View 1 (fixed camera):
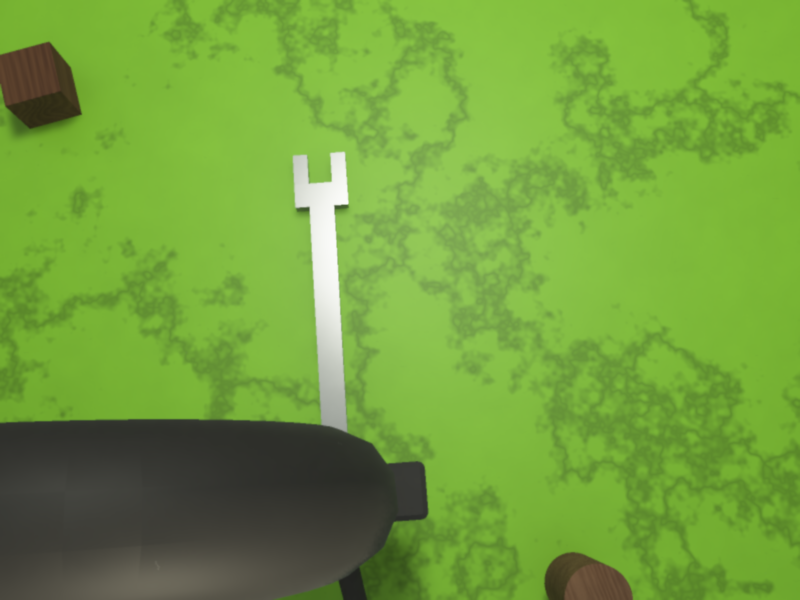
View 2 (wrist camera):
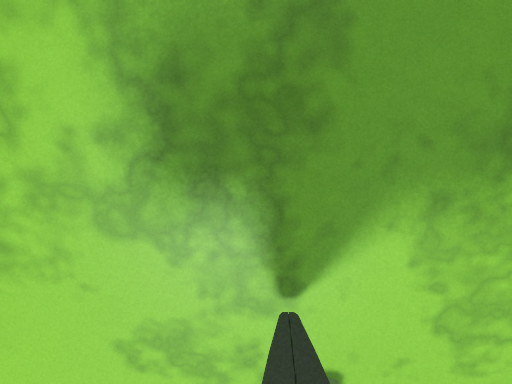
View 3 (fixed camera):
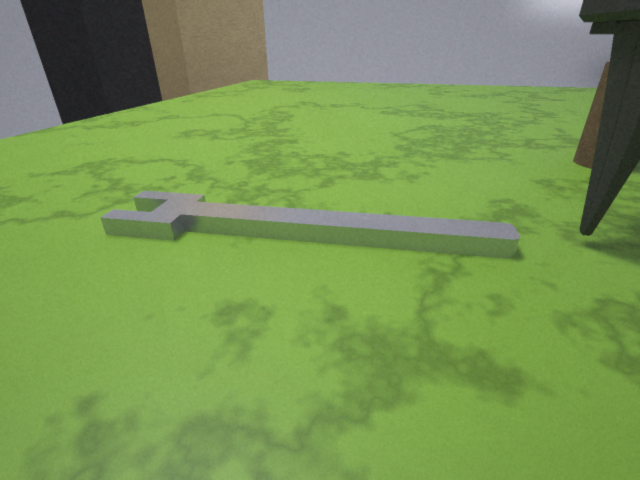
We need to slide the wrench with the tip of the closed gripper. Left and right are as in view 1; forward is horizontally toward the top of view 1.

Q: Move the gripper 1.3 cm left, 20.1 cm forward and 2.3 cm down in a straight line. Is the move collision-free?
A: No
